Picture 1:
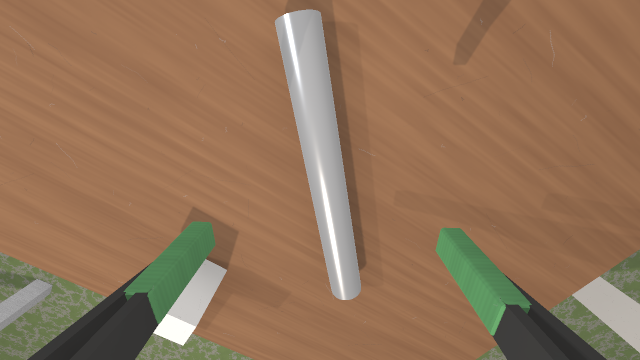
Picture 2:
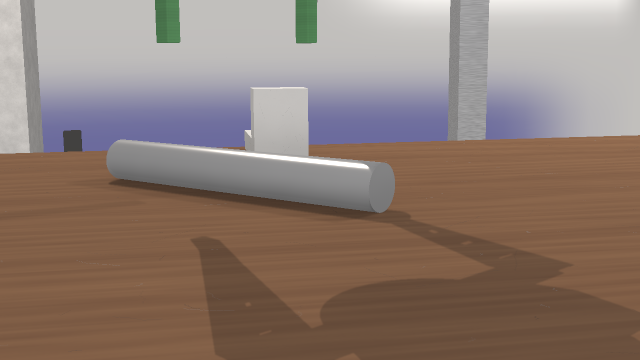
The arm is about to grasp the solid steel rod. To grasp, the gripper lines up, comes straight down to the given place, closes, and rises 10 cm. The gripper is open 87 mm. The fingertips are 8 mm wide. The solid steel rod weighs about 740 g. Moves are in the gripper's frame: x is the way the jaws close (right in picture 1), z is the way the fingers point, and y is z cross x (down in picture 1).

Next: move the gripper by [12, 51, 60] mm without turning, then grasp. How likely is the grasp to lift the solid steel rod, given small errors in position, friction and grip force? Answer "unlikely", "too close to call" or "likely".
unlikely

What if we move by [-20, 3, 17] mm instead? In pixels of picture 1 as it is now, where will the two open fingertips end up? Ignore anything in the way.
[189, 216] and [376, 221]

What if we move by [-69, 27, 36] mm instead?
[134, 233] and [281, 237]
